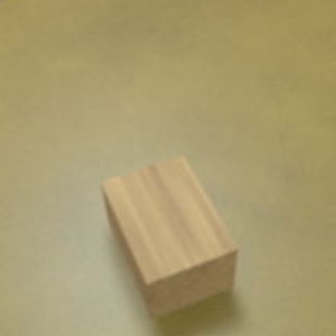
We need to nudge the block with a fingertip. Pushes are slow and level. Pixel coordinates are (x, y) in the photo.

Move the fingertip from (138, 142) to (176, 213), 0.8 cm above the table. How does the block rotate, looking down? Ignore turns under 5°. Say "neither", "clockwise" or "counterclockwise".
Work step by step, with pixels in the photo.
In the photo, it goes mostly down.
The center of mass is at (167, 234).
The push's line passes right of the center of mass.
Pushing down, right of the center of mass, turns it clockwise.
Answer: clockwise
